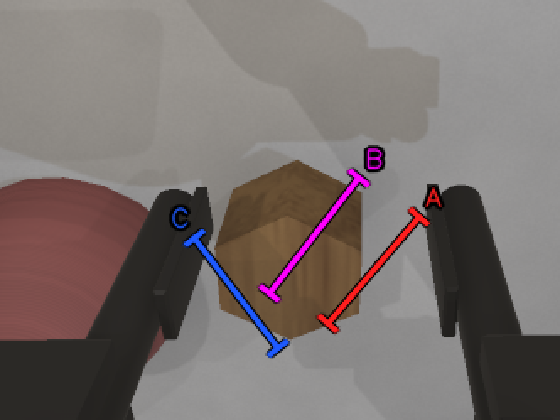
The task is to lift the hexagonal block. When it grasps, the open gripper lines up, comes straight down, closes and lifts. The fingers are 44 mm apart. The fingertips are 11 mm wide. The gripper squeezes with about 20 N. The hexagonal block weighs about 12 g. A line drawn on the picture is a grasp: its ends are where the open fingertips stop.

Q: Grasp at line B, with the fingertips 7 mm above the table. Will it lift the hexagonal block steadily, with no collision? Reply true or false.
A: true
